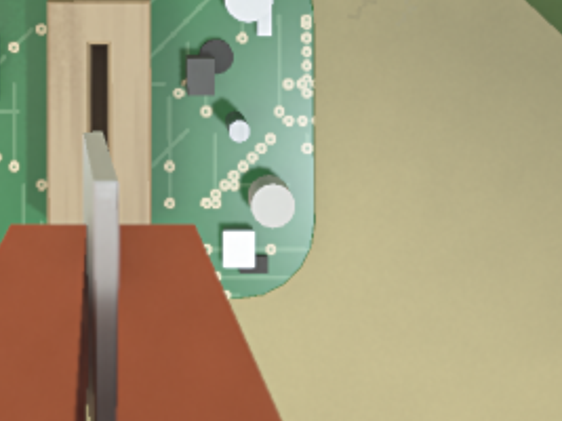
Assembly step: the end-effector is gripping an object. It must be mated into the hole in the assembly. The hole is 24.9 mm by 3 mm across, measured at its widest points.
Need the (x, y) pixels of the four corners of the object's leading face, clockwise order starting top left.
(83, 131), (102, 131), (103, 357), (83, 358)
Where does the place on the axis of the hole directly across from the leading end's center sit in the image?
(89, 233)
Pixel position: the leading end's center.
(93, 243)
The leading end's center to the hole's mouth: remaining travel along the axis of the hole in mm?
Hard to tell when looking along the axis: about 41 to 62 mm. A side view would settle it.
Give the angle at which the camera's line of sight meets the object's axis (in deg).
12
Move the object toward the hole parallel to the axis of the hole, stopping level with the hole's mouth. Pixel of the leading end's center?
(101, 132)
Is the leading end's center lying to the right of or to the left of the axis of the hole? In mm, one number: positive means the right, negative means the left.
0.4
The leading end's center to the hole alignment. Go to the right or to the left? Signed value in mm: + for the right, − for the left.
-0.4
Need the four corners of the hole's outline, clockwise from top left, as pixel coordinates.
(89, 44), (108, 44), (109, 206), (89, 206)
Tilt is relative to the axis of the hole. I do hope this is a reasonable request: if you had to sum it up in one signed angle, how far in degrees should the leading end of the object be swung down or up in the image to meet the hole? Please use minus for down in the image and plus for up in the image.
+5°
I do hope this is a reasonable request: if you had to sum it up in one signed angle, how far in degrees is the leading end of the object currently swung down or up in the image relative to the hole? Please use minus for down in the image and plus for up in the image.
-5°
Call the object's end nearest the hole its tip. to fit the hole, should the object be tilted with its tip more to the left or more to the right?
right
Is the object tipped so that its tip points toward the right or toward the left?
Its tip points toward the left.
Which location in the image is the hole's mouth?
(99, 125)
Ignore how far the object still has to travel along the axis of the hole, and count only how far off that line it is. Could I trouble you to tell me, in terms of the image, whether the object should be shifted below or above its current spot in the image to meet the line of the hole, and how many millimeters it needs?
Above, 1.1 mm
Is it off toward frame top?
No
